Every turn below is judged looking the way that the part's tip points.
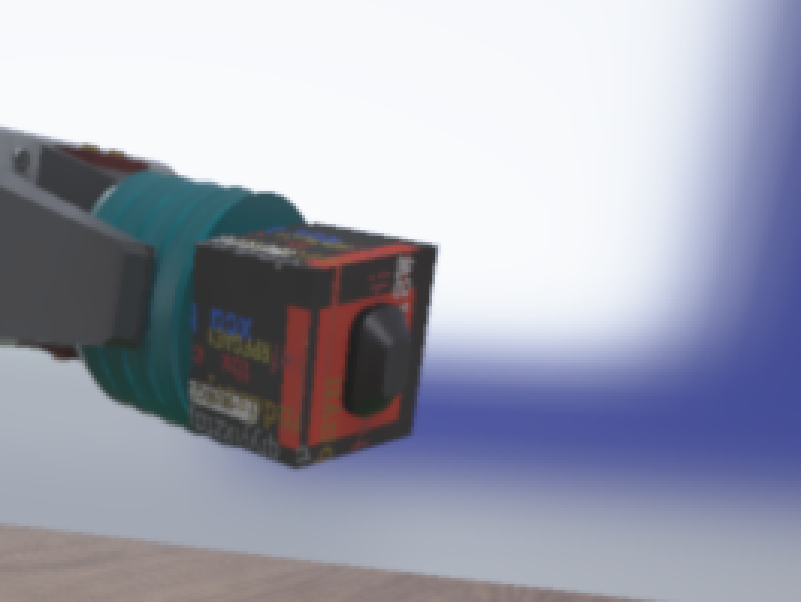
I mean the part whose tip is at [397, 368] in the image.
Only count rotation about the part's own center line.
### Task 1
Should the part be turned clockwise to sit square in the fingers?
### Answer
no
